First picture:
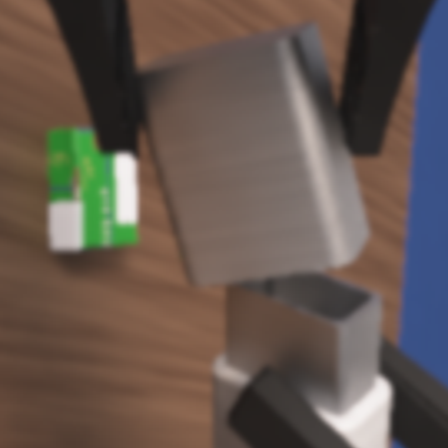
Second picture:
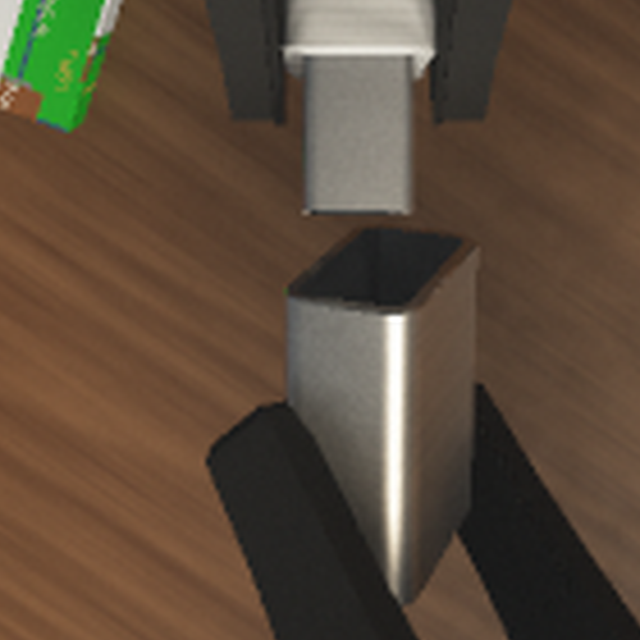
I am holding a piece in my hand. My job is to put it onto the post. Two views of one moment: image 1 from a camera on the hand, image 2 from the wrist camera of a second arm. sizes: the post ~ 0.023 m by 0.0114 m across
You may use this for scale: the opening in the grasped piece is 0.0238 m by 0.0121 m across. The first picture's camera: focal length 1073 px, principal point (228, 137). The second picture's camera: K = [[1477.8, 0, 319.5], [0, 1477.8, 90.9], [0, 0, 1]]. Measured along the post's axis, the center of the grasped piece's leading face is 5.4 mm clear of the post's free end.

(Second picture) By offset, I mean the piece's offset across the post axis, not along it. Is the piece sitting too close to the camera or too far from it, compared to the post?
Too far

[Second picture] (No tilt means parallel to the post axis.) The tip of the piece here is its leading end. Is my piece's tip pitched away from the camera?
No.

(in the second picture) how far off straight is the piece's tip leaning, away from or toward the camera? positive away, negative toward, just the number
-19°

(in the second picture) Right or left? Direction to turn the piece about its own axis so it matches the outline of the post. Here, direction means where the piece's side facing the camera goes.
Right

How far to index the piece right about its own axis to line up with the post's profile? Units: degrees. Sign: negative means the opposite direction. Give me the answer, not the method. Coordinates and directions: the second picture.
21

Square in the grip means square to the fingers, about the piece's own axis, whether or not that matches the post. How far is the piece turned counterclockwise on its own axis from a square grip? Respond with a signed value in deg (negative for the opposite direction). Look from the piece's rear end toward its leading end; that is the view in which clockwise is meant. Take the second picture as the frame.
-19

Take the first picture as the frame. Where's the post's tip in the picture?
(302, 287)

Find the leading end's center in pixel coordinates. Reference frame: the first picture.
(278, 259)

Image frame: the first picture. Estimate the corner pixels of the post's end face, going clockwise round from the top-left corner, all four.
(220, 278), (264, 250), (386, 296), (345, 329)

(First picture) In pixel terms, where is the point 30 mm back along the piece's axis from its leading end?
(226, 67)

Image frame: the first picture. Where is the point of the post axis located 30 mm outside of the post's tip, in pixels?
(308, 103)

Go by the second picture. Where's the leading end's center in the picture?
(384, 264)

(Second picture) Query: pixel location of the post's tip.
(355, 213)

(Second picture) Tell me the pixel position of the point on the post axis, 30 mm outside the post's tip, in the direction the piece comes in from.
(353, 498)

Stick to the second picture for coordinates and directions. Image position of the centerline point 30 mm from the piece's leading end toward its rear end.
(382, 514)

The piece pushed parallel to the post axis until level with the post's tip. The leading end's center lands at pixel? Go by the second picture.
(384, 214)

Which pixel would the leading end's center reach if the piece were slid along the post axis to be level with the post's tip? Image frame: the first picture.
(278, 291)

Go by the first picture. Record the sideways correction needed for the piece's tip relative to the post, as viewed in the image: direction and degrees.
Left, 16°

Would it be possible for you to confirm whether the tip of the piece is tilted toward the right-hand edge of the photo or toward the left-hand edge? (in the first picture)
It is tilted toward the right-hand edge.
